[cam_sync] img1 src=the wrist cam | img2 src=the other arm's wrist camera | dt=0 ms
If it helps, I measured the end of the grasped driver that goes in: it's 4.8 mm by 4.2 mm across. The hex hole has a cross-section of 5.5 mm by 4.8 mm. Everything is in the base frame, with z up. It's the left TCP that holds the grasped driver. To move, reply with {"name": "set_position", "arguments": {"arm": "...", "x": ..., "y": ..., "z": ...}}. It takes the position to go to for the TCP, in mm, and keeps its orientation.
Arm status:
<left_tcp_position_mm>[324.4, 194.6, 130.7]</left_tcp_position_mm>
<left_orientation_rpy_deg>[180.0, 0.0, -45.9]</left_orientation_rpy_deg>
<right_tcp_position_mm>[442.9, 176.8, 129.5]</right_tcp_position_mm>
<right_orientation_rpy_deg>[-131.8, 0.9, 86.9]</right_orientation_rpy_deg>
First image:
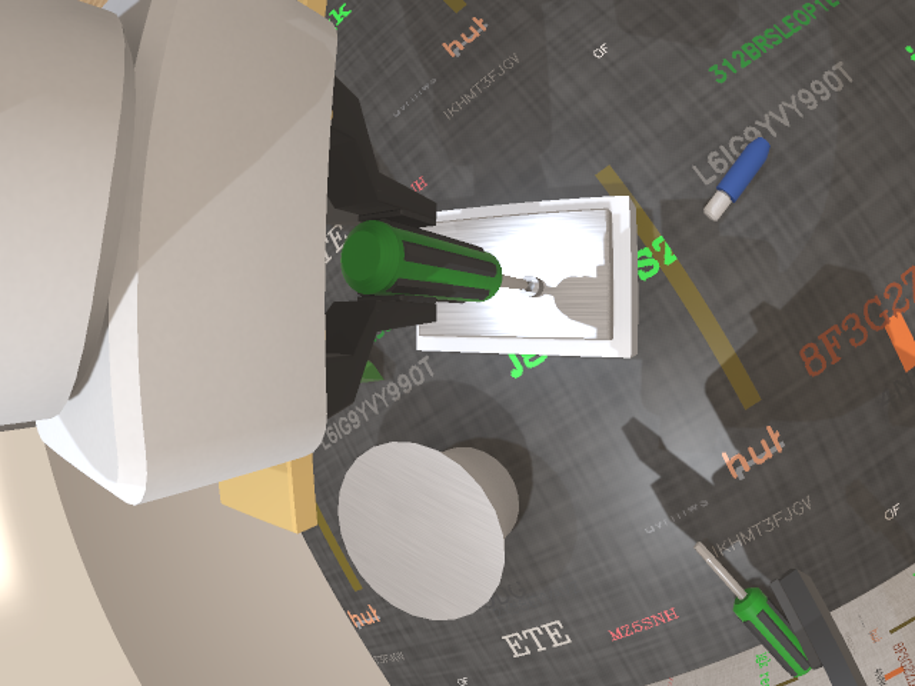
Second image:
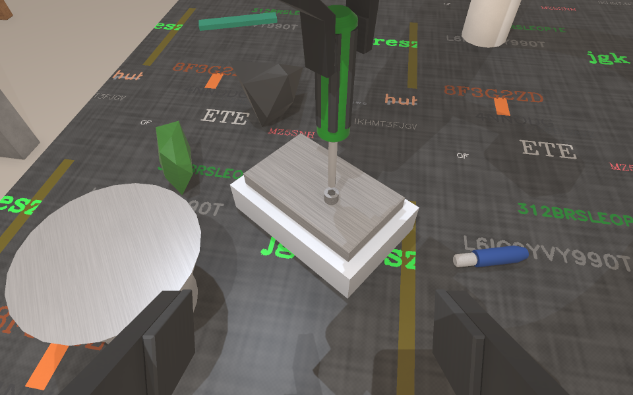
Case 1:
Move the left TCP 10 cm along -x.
{"name": "set_position", "arguments": {"arm": "left", "x": 224.4, "y": 194.6, "z": 130.7}}
